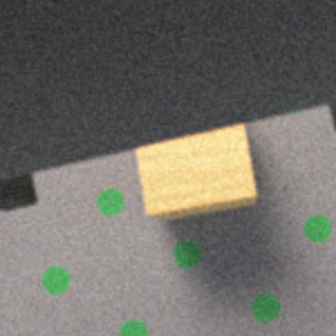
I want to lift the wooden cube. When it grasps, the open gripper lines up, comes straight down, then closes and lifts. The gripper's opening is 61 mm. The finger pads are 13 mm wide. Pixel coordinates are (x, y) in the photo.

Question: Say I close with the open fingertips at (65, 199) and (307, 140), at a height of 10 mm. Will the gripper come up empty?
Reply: No
